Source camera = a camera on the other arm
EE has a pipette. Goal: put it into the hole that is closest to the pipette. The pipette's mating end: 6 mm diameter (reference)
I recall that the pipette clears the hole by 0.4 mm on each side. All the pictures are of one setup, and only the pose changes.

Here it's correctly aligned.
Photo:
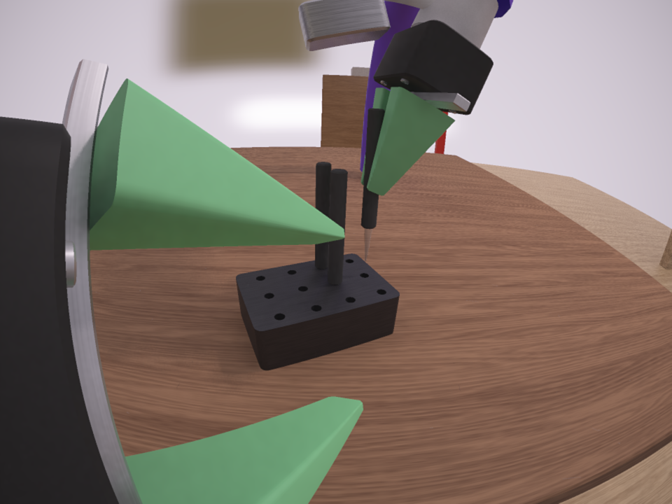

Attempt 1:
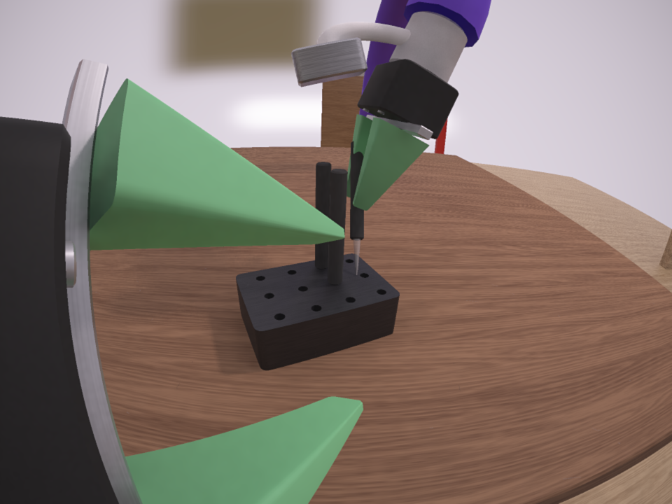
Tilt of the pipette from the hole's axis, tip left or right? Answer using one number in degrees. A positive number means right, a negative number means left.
4
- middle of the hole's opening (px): (364, 275)

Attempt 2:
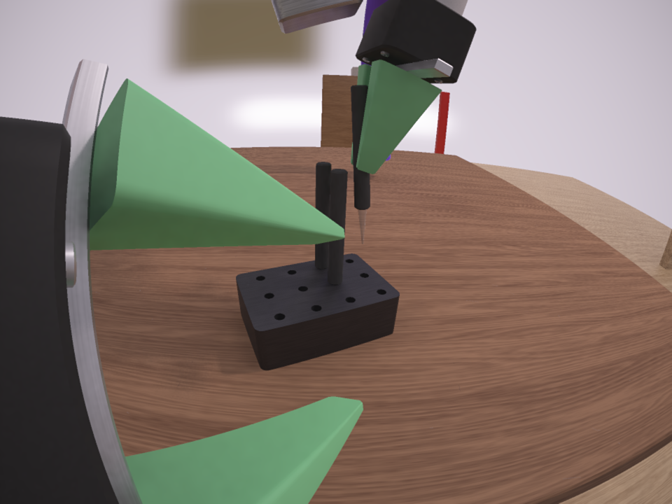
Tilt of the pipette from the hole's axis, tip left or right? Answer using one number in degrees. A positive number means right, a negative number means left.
4
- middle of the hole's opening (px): (364, 275)

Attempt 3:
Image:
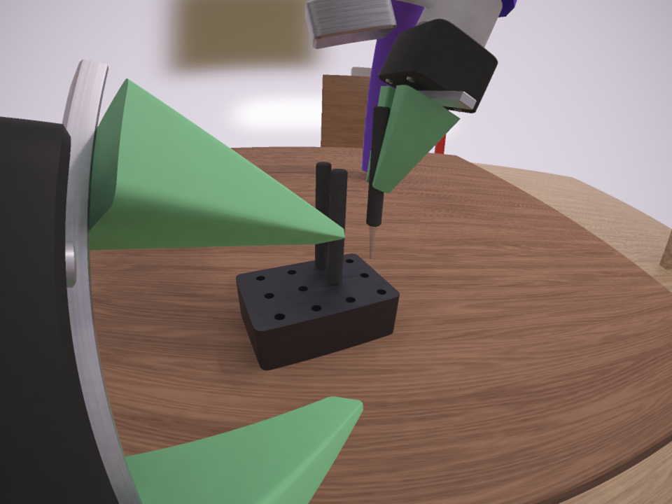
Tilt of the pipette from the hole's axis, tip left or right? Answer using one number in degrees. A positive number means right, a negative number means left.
0
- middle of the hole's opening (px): (364, 275)

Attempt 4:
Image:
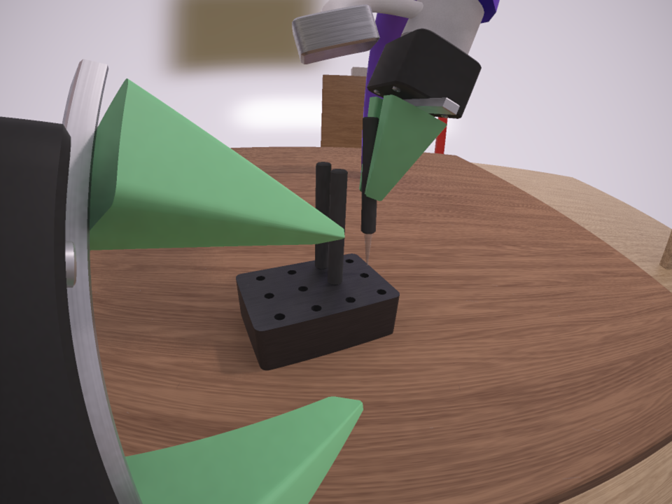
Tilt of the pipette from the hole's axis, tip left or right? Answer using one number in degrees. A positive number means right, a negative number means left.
3
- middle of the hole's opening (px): (364, 275)

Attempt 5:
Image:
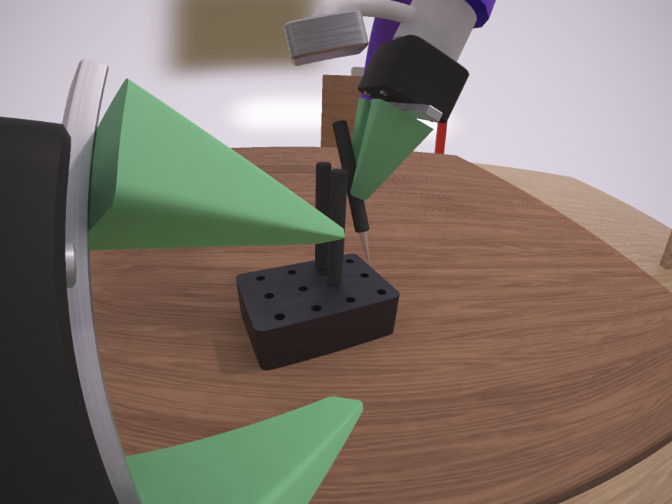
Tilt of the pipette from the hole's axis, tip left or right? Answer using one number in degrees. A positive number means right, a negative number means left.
16
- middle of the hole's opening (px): (364, 275)

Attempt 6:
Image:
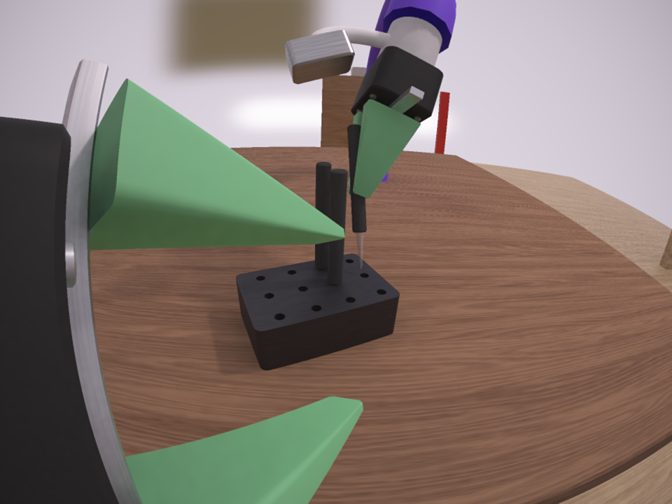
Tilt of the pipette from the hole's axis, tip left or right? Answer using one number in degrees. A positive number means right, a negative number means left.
7
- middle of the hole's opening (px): (364, 275)

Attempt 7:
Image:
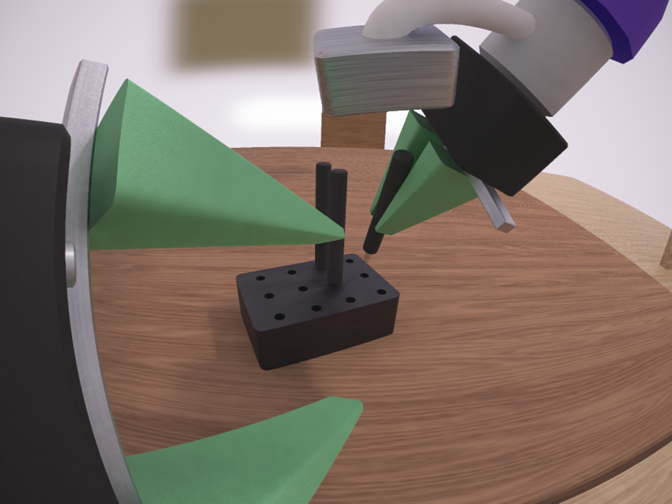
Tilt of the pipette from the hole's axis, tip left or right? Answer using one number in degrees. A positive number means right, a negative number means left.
-9
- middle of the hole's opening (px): (364, 275)
